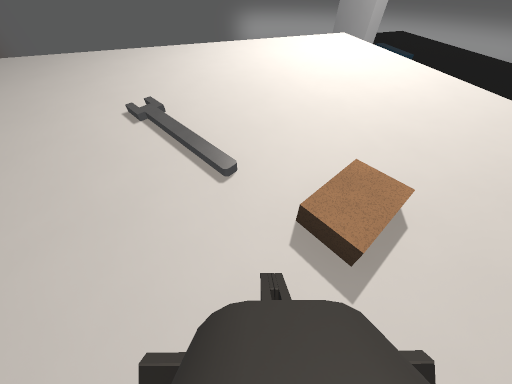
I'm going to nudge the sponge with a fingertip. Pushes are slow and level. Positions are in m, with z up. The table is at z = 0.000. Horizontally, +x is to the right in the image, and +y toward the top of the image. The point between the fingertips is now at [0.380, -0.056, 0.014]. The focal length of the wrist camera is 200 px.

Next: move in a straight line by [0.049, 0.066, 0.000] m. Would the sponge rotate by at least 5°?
Yes.

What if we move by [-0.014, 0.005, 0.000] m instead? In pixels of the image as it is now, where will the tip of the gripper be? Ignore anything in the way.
[251, 279]

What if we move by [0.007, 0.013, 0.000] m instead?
[279, 268]

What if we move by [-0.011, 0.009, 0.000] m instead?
[255, 273]

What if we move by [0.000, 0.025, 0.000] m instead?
[269, 252]
